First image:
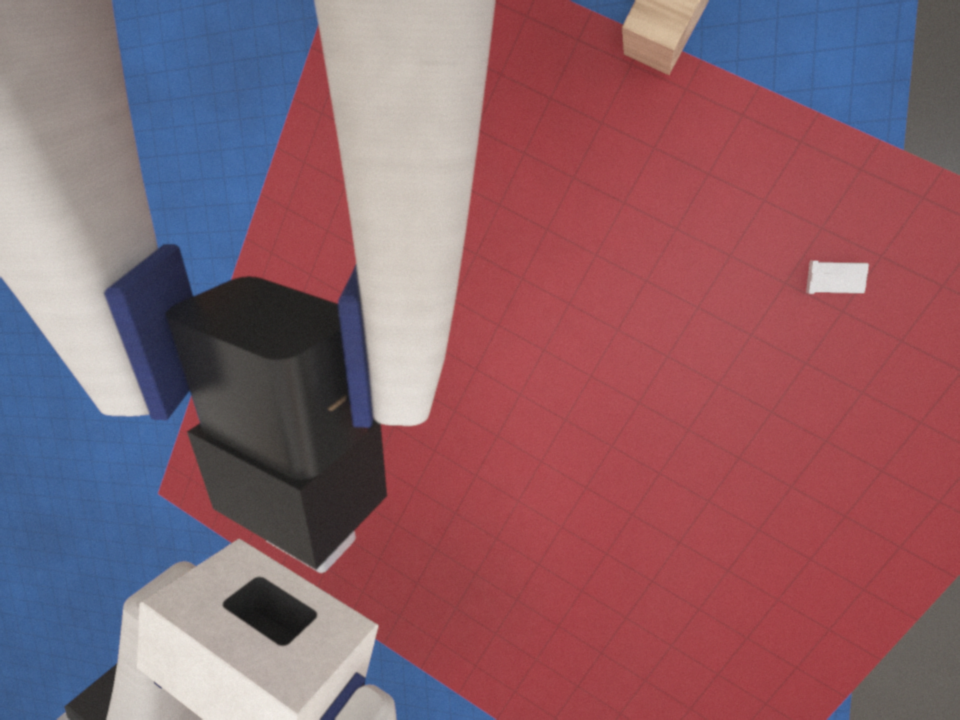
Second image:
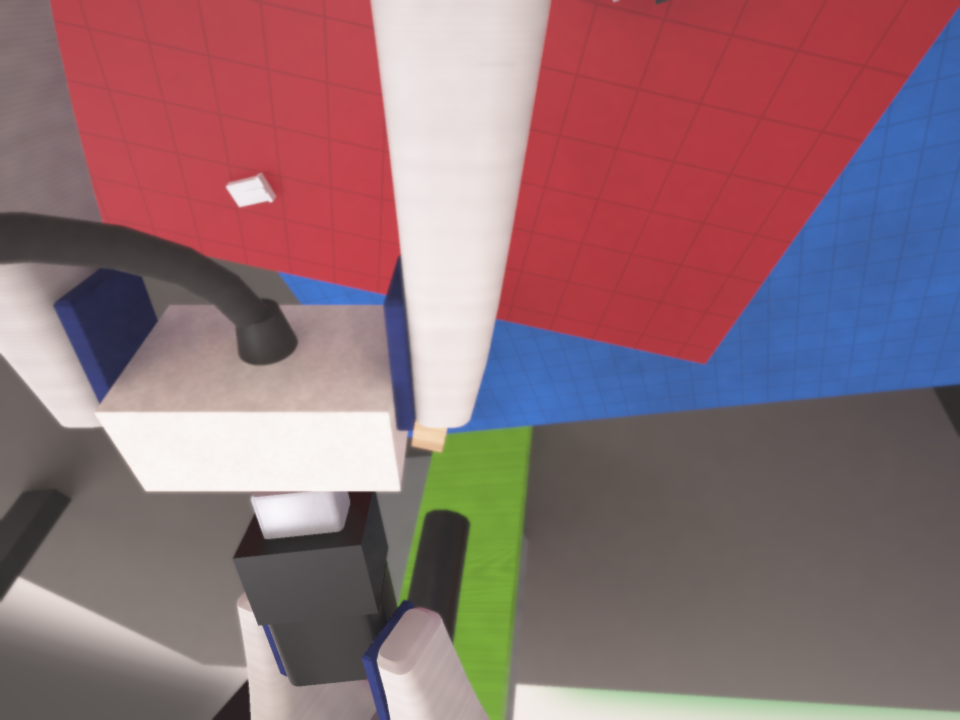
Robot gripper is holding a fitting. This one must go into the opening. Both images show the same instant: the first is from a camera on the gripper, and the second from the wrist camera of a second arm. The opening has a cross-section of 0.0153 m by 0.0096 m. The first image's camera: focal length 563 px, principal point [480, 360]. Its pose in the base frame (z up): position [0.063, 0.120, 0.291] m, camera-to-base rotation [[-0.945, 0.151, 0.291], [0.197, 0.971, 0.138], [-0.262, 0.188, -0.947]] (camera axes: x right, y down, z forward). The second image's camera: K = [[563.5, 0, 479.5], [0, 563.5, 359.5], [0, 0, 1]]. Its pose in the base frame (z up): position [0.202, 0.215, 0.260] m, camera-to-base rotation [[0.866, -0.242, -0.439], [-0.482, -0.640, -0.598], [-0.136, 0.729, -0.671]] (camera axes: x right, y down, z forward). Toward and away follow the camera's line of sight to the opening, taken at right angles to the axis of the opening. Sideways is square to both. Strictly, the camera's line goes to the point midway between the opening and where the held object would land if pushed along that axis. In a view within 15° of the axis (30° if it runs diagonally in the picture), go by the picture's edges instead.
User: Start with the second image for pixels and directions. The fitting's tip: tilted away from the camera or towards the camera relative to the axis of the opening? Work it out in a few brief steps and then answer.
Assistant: Tip at [296, 478]
30 mm back along its center line: [332, 600]
If it were straight, that would be at [326, 564]
The difference has a component of 38.7 px towards the camera
At about 4.34 px/mm, that's 38.7 / 4.34 = 8.9 mm
Its rear end leans asin(8.9 / 30) = 17° that way, so its tip points away from the camera
Answer: Away

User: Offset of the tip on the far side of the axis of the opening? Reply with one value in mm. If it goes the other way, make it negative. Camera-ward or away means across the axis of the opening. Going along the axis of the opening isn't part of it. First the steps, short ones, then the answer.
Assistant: The second image: tip at [296, 478], opening at [294, 425]
The first image: tip at [309, 539], opening at [270, 609]
Let g be the gap along the axis, d the offset away from the second image's camera, and s the offset to the right in the second image
s ≈ -2.3 mm
In the second image it looks 9.1 mm out along the axis: 0.71 g - 0.71 d - 0.01 s = 9.1
In the first image it looks 11.2 mm out along the axis: 0.68 g + 0.31 d + 0.66 s = 11.2
Solving: g = 16.8 mm, d = 4.1 mm
Answer: 4.1

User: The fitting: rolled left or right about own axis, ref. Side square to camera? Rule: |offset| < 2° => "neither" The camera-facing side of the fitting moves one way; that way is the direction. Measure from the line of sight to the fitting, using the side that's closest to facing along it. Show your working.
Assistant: Across its tip, its midline runs from [258, 482] to [334, 474]
Square to the camera, that would run from [256, 492] to [334, 465]
So it's rolled about 23° left
Answer: Left

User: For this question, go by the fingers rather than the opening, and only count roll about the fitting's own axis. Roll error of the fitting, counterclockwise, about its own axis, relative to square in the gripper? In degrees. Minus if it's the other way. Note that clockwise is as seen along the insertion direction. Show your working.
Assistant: Across its tip, its midline runs from [258, 482] to [334, 474]
Square in the fingers, that would run from [268, 471] to [326, 486]
So it's rolled about 29° clockwise
Answer: -29

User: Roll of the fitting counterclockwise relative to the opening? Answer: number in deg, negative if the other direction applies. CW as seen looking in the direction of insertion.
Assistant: -3

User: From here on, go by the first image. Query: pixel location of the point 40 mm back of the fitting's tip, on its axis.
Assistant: [268, 342]

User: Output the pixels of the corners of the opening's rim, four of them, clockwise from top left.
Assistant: [218, 604], [258, 574], [321, 614], [283, 649]

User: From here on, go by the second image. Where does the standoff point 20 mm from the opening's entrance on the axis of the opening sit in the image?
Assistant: [318, 500]

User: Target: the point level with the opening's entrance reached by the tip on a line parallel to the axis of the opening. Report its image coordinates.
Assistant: [273, 413]

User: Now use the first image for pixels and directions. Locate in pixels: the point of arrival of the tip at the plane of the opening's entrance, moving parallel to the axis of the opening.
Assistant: [296, 611]
